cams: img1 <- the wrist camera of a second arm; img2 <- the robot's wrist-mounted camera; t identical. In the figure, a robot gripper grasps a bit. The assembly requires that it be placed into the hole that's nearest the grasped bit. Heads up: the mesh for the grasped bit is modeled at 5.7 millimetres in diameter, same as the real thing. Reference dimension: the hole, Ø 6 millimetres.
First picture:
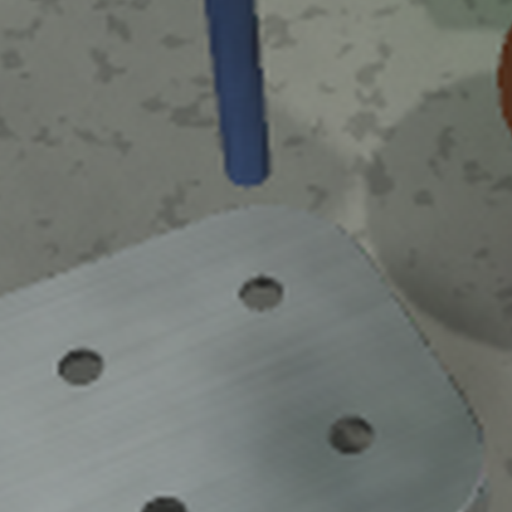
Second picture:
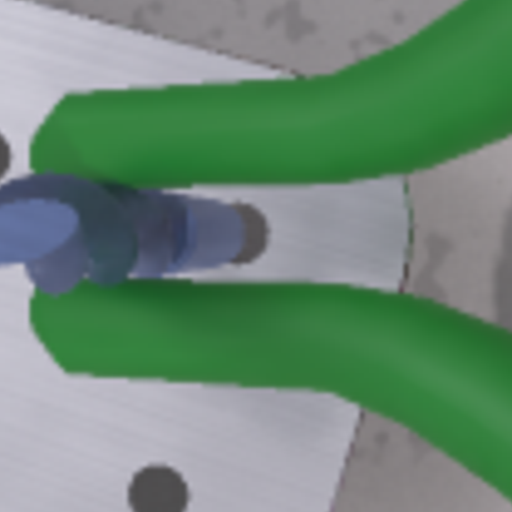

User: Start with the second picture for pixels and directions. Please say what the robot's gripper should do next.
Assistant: It's lined up and straight, so slide it straight in.
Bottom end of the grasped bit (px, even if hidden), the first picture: (248,172)
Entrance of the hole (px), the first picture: (261,293)
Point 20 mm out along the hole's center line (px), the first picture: (250,192)
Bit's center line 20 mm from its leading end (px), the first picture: (235,50)
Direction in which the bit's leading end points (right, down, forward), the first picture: [-0.03, 0.50, 0.86]
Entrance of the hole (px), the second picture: (237,233)
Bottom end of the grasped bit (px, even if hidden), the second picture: (210,233)
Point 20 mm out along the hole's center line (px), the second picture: (215,233)
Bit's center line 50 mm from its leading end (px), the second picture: (109,233)
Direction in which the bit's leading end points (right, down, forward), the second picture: [0.30, 0.00, 0.96]
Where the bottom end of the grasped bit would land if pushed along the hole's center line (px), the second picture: (237,233)
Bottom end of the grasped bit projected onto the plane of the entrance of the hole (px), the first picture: (261,293)
